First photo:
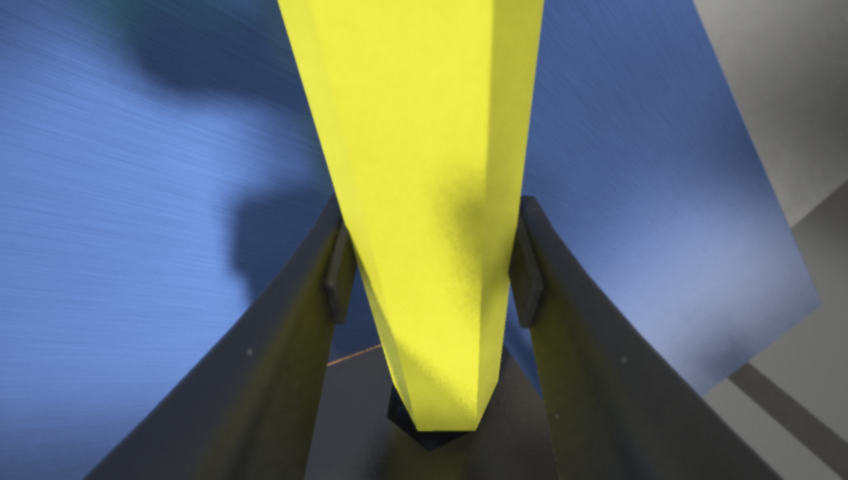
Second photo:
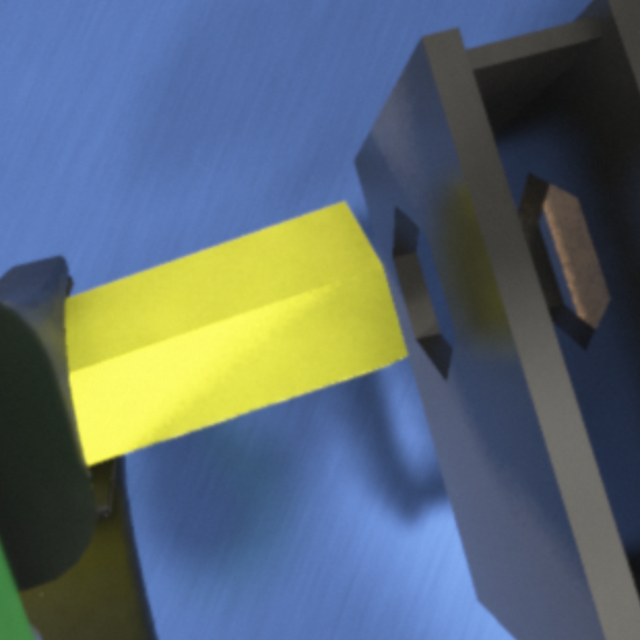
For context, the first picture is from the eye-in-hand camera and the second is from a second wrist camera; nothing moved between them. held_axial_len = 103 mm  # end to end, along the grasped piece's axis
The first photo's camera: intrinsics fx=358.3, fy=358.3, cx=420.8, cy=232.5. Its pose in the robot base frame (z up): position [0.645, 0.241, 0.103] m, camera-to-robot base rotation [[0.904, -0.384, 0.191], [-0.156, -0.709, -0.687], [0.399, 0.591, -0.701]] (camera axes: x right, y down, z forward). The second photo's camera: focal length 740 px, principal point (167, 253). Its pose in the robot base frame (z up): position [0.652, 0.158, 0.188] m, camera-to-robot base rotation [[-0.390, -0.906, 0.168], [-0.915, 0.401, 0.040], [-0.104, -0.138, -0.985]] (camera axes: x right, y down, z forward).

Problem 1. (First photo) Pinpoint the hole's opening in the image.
(434, 396)
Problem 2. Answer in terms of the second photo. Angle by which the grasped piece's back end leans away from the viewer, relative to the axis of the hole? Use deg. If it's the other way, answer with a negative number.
-0.1
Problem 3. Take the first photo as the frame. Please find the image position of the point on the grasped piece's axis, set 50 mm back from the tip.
(435, 272)
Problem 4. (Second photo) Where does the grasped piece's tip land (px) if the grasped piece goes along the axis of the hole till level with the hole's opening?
(416, 273)
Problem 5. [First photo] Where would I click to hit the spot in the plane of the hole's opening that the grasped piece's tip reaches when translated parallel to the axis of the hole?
(444, 394)
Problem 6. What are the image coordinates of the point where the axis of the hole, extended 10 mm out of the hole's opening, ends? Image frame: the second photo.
(363, 305)
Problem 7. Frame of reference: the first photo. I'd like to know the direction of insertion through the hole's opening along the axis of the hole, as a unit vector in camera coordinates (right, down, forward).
[0.00, 0.77, 0.64]
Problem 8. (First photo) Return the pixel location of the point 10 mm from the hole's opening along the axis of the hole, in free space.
(434, 380)
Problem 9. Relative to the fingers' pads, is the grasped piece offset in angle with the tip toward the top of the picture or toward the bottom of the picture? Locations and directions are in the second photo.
Up
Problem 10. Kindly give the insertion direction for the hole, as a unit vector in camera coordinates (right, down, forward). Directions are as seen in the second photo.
[0.97, -0.24, -0.07]
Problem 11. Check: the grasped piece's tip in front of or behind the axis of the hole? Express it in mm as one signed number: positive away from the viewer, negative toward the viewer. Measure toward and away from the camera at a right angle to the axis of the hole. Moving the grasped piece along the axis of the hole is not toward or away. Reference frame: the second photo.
-0.6
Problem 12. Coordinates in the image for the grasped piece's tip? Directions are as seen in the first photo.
(445, 381)
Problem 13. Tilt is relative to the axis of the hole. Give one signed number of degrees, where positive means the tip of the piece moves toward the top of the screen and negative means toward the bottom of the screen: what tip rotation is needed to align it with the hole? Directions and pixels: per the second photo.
-5.5
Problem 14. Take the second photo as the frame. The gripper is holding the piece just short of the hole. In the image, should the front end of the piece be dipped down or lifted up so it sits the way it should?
down
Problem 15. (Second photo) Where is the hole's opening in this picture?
(420, 291)
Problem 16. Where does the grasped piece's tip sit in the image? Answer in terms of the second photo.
(369, 285)
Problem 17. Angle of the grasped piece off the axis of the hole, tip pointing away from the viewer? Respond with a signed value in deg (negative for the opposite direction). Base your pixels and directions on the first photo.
2.6
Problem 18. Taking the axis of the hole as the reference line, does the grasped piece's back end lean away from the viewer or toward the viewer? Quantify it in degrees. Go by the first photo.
Toward, 2.6 degrees
